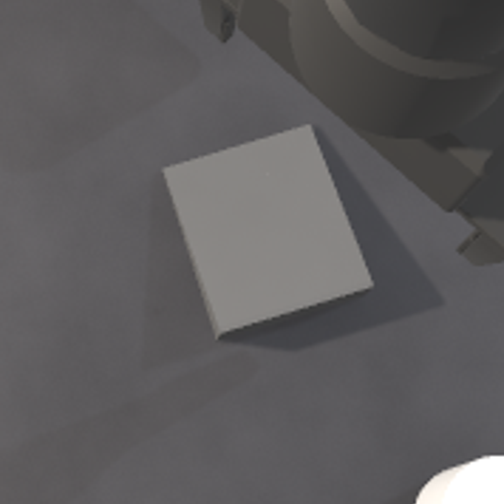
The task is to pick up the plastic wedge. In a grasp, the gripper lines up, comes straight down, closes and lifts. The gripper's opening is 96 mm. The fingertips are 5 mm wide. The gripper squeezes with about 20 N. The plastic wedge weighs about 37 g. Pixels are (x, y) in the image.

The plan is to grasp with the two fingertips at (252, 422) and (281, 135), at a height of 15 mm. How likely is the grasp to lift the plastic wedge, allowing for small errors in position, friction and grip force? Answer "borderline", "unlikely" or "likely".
unlikely
